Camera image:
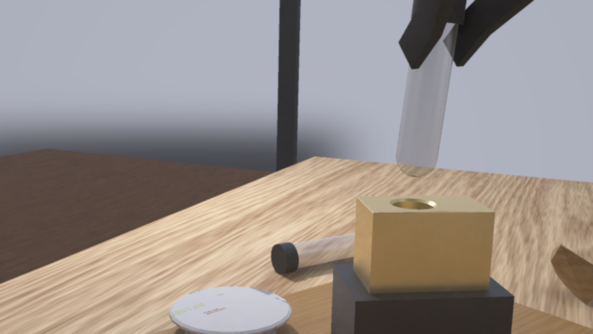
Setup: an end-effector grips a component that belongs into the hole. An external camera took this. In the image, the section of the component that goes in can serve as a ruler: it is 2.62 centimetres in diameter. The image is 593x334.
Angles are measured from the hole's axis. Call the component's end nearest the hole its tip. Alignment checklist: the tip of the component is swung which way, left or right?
left

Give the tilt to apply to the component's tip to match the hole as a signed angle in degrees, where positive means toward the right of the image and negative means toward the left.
+5°
